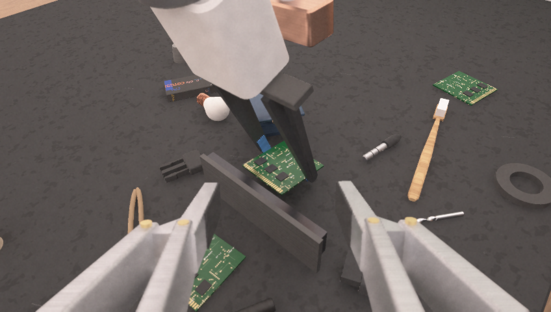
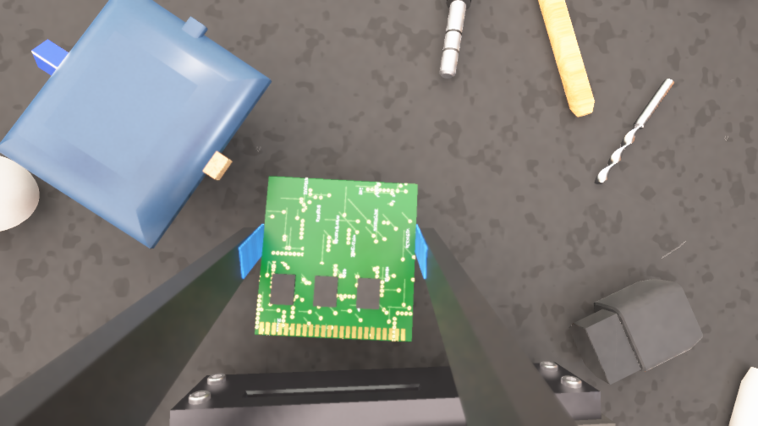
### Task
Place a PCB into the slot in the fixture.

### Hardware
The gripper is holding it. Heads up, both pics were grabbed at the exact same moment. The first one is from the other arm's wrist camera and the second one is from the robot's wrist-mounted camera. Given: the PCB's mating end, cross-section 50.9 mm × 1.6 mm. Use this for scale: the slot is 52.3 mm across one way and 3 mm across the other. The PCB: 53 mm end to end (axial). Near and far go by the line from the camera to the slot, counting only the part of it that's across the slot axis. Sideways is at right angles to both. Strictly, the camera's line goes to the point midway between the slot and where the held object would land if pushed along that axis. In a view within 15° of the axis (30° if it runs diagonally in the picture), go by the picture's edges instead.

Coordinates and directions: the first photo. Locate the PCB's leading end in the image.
(260, 179)
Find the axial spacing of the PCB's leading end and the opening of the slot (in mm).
13.7 mm
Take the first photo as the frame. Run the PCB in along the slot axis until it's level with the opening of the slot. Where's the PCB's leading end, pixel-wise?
(249, 188)
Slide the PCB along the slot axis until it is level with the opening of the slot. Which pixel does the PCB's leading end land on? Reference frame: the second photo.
(333, 380)
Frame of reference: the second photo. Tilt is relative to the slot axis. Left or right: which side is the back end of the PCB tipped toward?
Right
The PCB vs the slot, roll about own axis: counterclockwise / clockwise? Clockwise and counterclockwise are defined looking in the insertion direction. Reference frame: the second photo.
Clockwise
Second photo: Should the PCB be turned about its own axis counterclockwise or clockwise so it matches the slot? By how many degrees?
Counterclockwise, 2.6°
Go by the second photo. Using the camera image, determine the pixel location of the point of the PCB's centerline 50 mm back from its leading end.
(343, 187)
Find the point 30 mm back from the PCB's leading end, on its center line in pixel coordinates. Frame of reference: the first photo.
(285, 163)
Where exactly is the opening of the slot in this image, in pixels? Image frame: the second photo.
(333, 390)
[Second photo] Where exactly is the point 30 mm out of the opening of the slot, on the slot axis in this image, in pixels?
(333, 291)
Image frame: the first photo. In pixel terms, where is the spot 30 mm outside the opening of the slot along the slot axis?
(274, 163)
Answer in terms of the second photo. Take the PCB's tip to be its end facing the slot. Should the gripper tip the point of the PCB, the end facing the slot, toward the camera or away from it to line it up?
Away from it
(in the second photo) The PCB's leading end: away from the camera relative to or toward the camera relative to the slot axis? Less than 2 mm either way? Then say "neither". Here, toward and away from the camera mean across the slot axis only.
Away
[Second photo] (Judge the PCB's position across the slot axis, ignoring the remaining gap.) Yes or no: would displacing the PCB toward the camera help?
Yes
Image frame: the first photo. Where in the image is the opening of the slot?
(249, 183)
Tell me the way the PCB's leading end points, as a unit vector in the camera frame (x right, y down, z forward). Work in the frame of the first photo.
[-0.73, 0.44, -0.53]
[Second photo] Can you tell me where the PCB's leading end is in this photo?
(333, 337)
